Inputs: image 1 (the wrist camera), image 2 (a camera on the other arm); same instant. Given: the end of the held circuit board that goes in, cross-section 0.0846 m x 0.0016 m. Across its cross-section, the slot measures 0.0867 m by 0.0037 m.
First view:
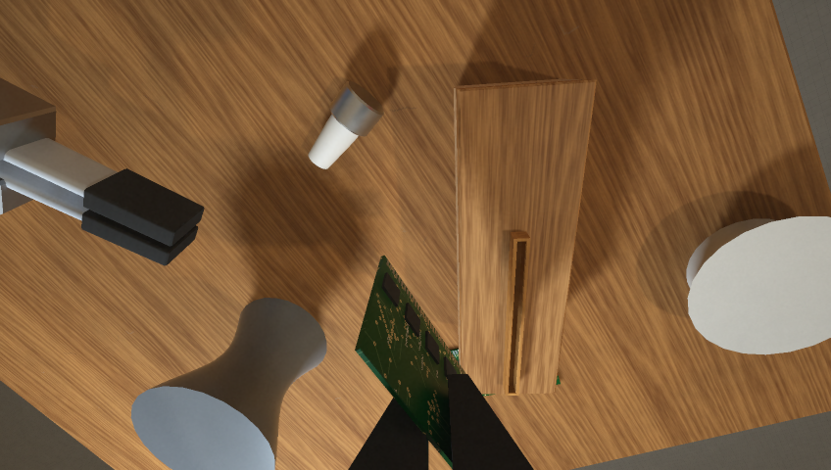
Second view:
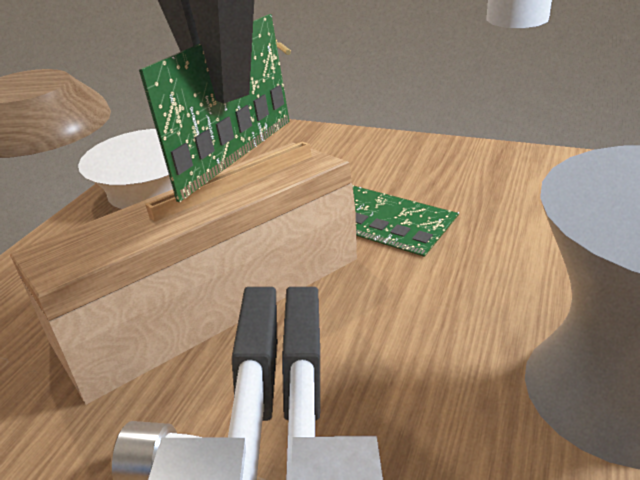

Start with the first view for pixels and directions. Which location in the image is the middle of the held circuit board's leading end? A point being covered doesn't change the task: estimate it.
(438, 336)
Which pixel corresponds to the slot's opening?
(516, 325)
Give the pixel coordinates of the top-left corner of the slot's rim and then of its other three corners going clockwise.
(517, 242), (526, 242), (515, 393), (508, 393)
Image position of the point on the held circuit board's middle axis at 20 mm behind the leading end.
(439, 374)
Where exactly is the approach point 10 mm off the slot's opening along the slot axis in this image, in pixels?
(521, 340)
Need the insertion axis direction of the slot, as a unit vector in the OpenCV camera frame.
[0.04, -0.41, 0.91]
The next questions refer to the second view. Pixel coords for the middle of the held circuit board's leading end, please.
(240, 157)
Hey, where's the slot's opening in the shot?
(232, 172)
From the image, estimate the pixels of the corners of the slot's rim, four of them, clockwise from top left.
(149, 203), (301, 143), (305, 144), (152, 205)
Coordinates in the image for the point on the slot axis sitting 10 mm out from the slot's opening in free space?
(228, 153)
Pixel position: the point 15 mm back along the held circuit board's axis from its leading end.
(232, 122)
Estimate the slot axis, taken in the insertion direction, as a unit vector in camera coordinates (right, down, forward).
[0.14, 0.86, 0.49]
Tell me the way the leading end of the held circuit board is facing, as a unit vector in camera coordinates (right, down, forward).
[0.14, 0.86, 0.49]
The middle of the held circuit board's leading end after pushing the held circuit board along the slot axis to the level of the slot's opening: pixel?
(249, 201)
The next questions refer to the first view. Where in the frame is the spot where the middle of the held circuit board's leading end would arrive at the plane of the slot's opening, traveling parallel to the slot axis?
(437, 306)
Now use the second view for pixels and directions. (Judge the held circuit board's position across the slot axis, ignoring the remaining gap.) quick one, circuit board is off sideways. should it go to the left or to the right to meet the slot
to the left
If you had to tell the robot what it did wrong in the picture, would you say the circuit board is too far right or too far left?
I'd say it's too far right.
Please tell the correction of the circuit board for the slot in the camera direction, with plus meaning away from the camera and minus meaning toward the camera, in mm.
+38.0 mm
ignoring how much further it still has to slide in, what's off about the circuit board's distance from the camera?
it's too close
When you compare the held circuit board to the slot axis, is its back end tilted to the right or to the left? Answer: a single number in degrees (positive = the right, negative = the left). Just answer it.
0
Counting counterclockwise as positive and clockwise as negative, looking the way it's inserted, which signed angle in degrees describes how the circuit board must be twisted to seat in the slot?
-26°
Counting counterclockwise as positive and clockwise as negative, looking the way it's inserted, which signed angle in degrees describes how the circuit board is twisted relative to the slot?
26°
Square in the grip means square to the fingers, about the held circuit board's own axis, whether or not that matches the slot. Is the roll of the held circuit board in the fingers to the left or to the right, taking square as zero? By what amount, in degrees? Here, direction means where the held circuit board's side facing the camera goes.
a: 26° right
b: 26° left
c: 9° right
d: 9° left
a
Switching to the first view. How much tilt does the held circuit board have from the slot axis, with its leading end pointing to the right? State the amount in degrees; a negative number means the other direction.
0
